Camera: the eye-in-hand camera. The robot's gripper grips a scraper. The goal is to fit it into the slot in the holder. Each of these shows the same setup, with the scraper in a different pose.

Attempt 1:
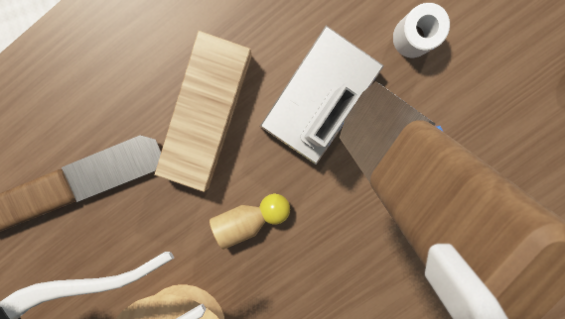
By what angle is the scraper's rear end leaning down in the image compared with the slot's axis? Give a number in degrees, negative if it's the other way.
17
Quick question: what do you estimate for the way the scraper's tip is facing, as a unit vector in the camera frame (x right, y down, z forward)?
[-0.03, -0.46, 0.89]
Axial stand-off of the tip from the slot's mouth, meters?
Unclear from nearly end-on: about 0.050 to 0.077 m. A look from the side would help.

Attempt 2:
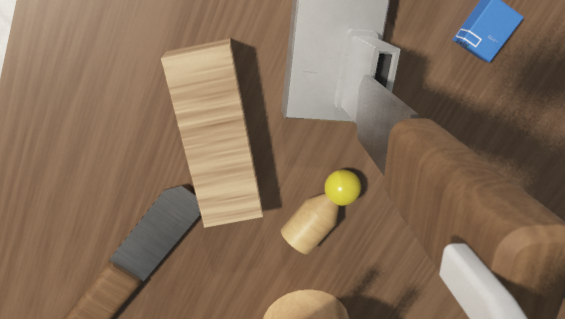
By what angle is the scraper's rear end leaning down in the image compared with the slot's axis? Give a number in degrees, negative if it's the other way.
0
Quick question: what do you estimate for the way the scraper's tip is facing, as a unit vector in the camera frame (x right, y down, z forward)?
[-0.02, -0.47, 0.88]
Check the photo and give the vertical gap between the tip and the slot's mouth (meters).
0.002

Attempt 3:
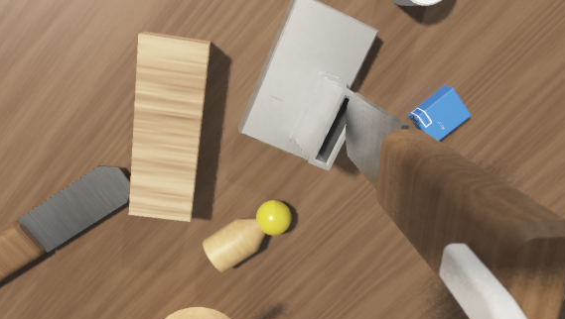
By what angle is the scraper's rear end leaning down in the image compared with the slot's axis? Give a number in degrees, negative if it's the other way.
0
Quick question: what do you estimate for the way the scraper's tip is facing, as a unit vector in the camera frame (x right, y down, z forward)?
[-0.05, -0.42, 0.91]
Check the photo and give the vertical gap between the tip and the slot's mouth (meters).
0.004

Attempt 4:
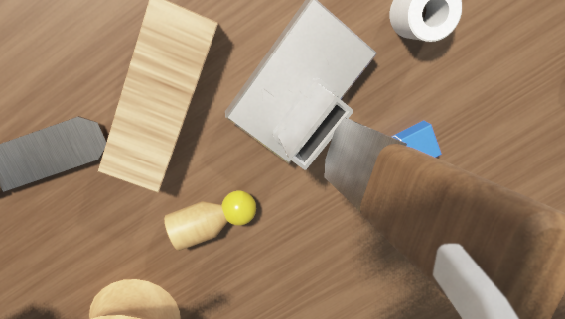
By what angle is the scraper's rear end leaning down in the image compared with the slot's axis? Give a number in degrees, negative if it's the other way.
-5
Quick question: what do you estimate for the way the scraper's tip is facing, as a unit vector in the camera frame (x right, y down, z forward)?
[-0.10, -0.34, 0.93]
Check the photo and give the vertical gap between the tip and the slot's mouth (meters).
0.012

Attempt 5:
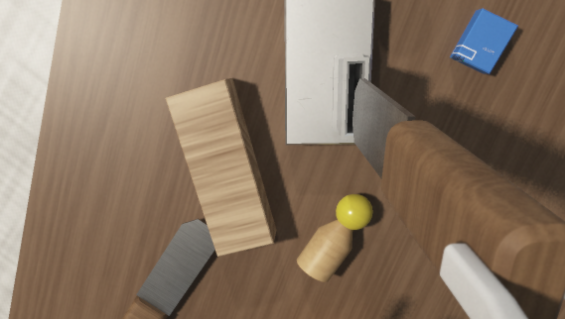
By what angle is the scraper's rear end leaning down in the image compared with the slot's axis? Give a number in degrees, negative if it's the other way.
9
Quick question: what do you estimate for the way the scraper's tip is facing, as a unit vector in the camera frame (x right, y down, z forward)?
[-0.03, -0.46, 0.89]
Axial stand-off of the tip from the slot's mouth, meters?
Unclear from nearly end-on: about 0.000 to 0.020 m. A look from the side would help.

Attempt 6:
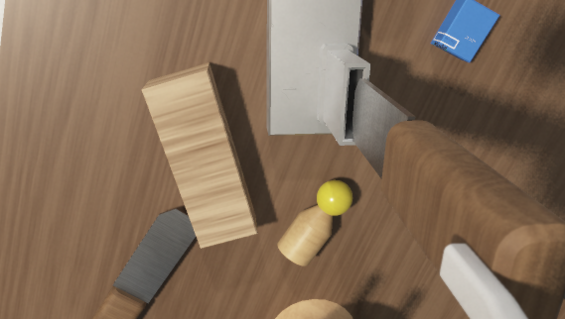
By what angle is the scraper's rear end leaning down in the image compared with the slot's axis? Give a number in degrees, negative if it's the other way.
0
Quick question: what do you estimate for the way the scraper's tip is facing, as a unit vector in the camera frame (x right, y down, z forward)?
[-0.03, -0.46, 0.89]
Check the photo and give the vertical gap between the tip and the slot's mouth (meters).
0.001

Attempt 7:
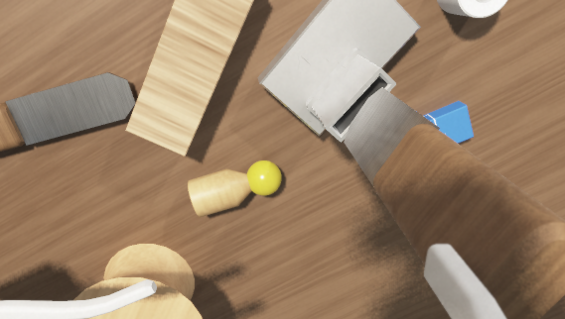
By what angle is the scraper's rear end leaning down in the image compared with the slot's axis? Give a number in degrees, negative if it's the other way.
-1
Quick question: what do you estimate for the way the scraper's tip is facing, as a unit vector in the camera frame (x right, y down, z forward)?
[-0.01, -0.45, 0.89]
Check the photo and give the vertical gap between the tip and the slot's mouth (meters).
0.011

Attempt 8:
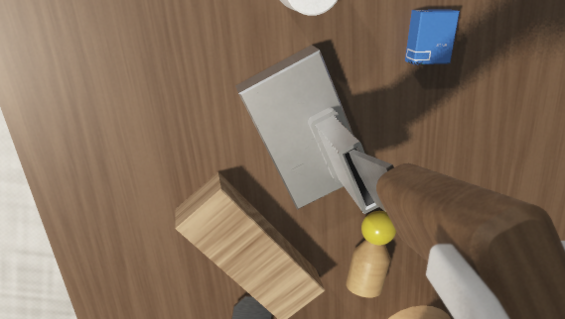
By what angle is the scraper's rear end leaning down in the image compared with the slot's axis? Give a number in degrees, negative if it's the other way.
-15
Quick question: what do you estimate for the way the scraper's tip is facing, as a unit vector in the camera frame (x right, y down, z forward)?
[0.01, -0.25, 0.97]
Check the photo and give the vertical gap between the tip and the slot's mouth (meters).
0.002
